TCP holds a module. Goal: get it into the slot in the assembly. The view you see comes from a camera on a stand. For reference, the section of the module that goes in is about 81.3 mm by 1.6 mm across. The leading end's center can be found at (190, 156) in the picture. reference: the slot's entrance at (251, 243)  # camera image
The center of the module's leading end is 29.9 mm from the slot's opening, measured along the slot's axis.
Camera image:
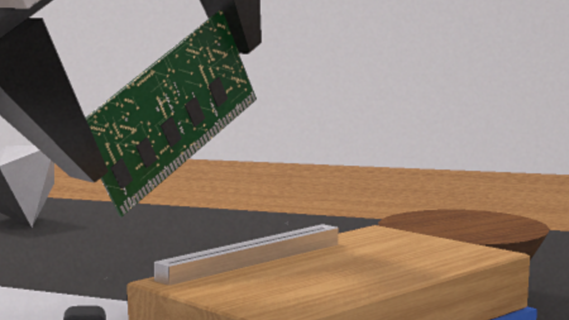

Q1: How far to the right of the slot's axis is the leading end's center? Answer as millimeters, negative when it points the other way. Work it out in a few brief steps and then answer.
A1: Leading end at (190, 156), slot at (251, 243)
Gap along the axis ≈ 29.9 mm
Pushed straight in, it lands at (191, 229)
Its miss has a component of 59.1 px to the left
Scale that way ≈ 2.57 px/mm
Offset = 59.1 / 2.57 = 23.0 mm
Answer: -23.0
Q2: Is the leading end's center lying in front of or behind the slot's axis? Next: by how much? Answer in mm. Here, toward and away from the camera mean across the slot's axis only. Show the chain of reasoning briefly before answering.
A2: Leading end at (190, 156), slot at (251, 243)
Gap along the axis ≈ 29.9 mm
Pushed straight in, it lands at (191, 229)
Its miss has a component of 15.2 px away from the viewer
Scale that way ≈ 0.58 px/mm
Offset = 15.2 / 0.58 = 26.2 mm
Answer: behind, 26.2 mm
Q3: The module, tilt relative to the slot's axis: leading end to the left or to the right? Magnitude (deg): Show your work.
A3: Leading end at (190, 156)
30 mm back along its center line: (162, 92)
If it were straight, that would be at (189, 80)
The difference has a component of 26.0 px to the left
At about 2.58 px/mm, that's 26.0 / 2.58 = 10.1 mm
Its tail end leans asin(10.1 / 30) = 20° that way, so its leading end points to the right
Answer: right, 20°
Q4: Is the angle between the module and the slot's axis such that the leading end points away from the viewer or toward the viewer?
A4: away
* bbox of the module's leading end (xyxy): [122, 101, 254, 214]
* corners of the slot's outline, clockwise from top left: (168, 261), (321, 227), (325, 228), (172, 262)
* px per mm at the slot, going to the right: 2.7
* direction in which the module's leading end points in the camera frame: [0.41, 0.77, 0.48]
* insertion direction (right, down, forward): [0.04, 0.97, 0.23]
